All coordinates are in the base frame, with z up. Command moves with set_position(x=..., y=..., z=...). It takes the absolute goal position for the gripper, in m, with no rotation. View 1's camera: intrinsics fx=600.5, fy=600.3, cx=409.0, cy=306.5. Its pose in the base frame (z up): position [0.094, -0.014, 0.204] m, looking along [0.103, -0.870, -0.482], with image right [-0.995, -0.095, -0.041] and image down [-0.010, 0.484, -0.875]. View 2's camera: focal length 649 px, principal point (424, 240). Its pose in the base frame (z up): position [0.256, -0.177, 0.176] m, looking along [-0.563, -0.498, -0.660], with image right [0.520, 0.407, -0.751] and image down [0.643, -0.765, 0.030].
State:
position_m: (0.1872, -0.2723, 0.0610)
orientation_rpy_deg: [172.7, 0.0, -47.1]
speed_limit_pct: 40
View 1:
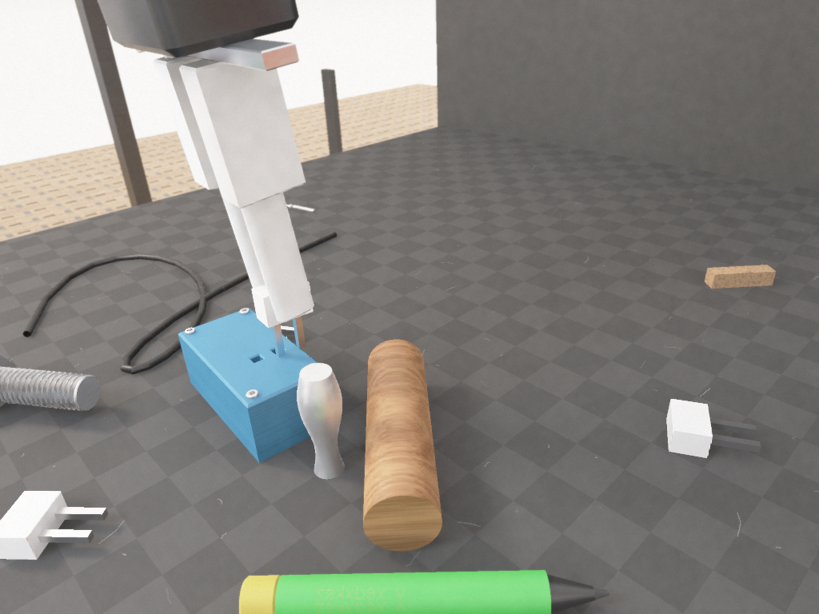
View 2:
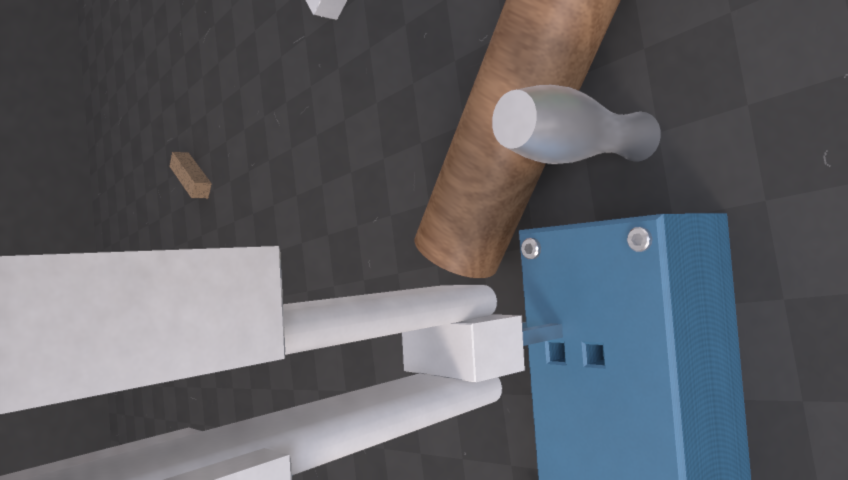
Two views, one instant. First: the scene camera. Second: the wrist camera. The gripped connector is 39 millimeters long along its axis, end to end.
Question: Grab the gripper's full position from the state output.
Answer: (0.1872, -0.2723, 0.0610)
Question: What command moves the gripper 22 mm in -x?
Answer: set_position(x=0.1652, y=-0.2723, z=0.0610)
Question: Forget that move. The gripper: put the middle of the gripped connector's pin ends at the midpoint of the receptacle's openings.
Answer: set_position(x=0.1992, y=-0.2692, z=0.0609)
